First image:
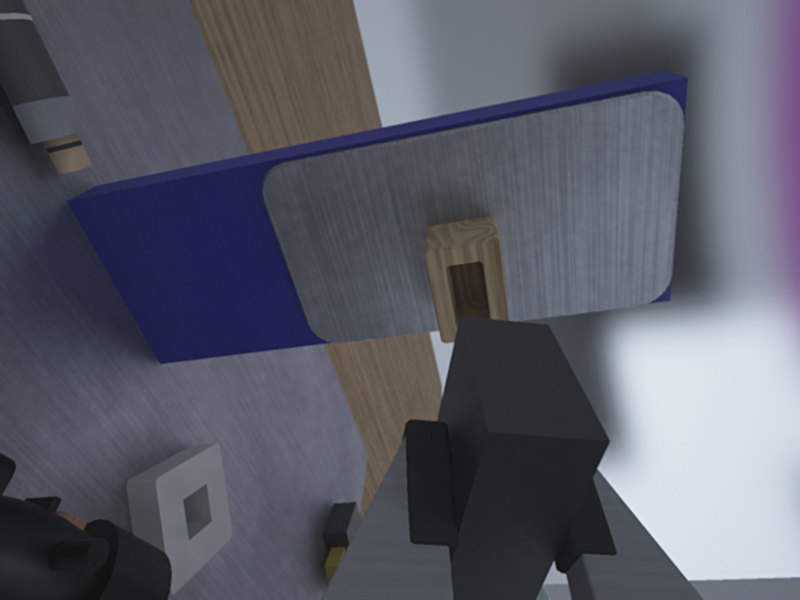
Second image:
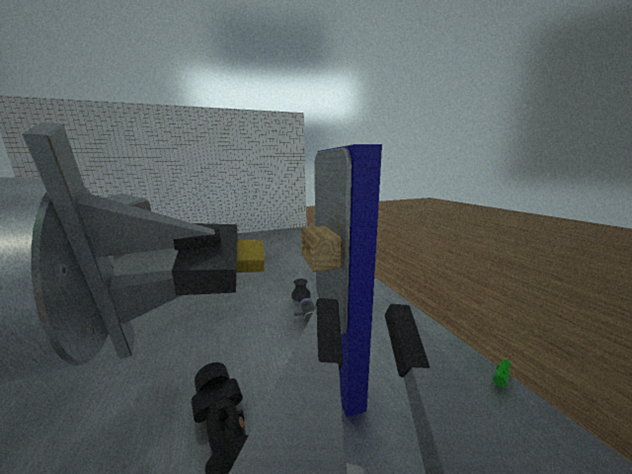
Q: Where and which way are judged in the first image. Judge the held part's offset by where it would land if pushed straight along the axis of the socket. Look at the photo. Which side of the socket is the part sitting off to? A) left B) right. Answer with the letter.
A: A

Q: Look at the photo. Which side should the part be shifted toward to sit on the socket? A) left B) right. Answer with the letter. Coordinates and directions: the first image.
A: B

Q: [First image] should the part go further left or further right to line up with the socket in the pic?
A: further right

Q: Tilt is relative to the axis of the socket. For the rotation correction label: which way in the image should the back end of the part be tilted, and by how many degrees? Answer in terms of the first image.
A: Left, 6°

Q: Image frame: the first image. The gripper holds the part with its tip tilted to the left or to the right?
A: The tip is tilted to the left.

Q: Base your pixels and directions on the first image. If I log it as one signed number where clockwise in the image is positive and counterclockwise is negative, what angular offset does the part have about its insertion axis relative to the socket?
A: 19°

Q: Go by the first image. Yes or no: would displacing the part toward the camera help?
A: Yes

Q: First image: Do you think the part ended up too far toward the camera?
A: No
